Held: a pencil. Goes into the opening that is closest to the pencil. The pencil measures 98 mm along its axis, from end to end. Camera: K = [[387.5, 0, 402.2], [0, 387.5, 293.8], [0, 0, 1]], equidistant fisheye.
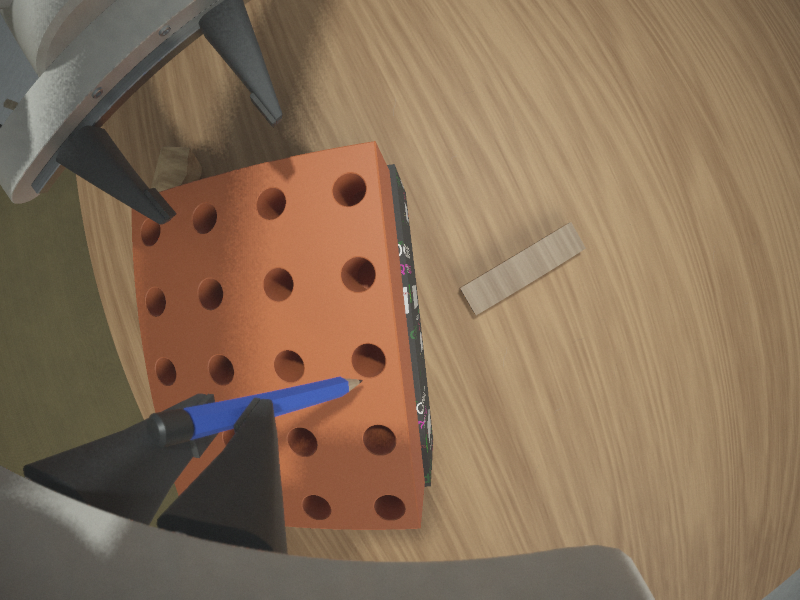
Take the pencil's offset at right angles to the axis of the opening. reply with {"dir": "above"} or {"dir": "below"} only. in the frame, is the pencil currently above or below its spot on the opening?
{"dir": "below"}
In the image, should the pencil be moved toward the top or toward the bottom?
Top
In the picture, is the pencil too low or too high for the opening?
It's too low in the picture.
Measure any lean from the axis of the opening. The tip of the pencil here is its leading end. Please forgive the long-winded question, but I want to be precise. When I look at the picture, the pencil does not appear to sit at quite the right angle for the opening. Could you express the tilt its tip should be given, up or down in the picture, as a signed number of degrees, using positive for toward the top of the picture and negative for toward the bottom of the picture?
+6°
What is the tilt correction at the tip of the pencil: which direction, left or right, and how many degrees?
Left, 17°
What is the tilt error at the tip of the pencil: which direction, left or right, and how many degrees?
Right, 17°
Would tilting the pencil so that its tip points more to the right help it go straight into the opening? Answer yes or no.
no
